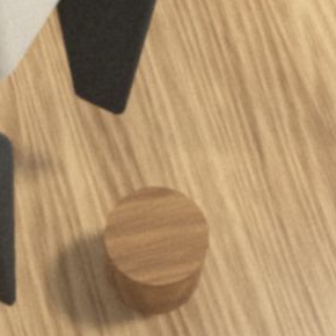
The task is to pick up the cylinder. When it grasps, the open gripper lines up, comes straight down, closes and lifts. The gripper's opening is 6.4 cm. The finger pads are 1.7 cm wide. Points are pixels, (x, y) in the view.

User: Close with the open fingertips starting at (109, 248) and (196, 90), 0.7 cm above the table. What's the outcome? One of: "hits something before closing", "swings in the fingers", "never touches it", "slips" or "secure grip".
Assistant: hits something before closing
